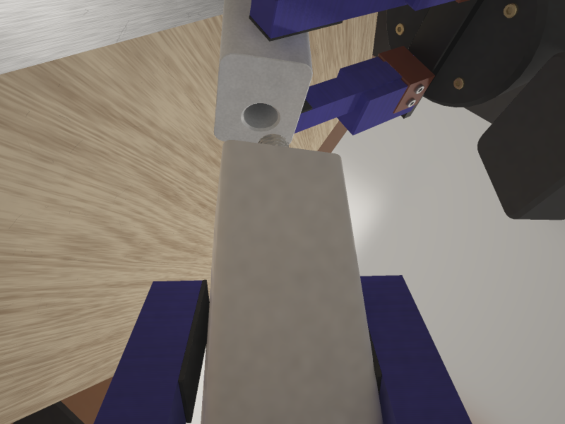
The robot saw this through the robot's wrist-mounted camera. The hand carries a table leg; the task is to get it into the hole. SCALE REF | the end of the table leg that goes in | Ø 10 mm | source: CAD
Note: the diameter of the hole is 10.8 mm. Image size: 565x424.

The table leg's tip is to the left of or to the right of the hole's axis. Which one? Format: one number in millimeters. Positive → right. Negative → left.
4

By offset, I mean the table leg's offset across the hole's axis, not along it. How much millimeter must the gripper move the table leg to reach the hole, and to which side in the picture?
4 mm to the left

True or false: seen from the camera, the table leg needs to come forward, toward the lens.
True

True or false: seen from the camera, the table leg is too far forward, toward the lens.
False

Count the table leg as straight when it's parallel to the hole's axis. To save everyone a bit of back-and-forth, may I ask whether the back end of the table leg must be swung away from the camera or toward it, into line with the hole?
Away
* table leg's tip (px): x=272, y=145
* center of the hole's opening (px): x=260, y=117
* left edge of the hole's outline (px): x=243, y=118
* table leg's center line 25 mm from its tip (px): x=274, y=204
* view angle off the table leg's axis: 38 deg
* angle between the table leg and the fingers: 19 deg
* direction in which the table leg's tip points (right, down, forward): [-0.04, -0.73, 0.68]
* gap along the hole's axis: 8 mm
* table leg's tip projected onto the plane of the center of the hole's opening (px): x=272, y=127
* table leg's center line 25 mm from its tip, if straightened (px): x=274, y=215
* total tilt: 11 deg
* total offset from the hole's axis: 6 mm
